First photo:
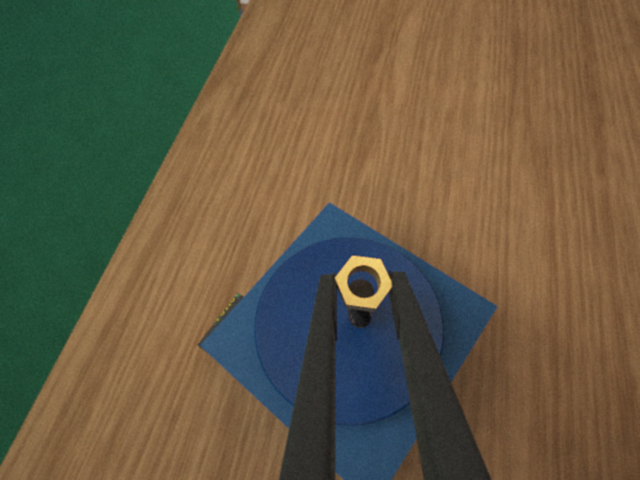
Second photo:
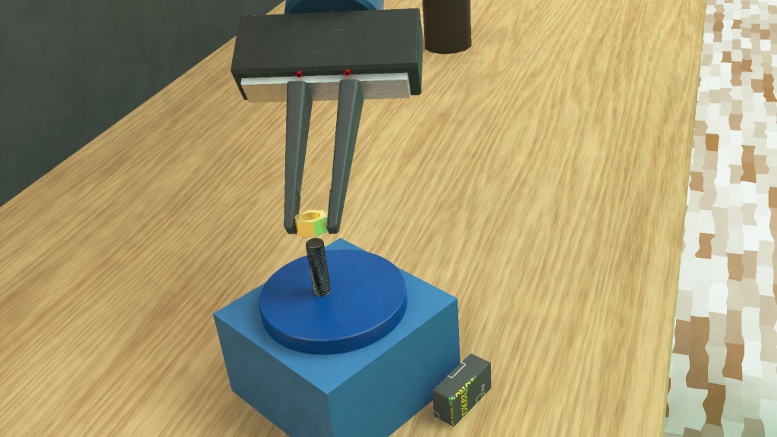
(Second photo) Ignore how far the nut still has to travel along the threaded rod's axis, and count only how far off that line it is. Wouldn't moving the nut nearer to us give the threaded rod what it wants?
Yes
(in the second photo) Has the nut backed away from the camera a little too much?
Yes
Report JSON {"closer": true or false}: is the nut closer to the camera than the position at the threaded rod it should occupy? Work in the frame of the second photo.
{"closer": false}
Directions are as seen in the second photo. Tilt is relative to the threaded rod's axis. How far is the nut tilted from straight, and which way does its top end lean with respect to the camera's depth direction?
10 degrees, top end away from the camera
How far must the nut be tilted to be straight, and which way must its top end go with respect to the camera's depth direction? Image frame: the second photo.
10 degrees, top end toward the camera
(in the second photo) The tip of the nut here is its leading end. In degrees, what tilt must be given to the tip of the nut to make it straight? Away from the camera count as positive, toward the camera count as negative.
+10°
